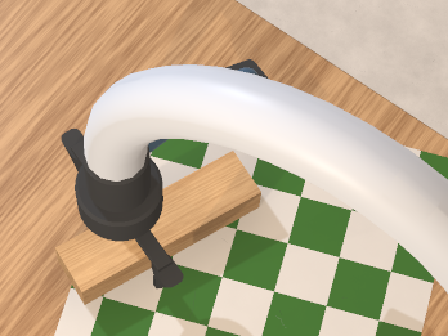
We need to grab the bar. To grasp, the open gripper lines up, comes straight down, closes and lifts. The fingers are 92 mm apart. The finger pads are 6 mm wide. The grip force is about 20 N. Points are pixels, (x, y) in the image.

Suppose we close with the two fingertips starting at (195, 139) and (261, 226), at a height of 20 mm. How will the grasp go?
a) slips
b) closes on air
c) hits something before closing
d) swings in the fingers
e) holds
e
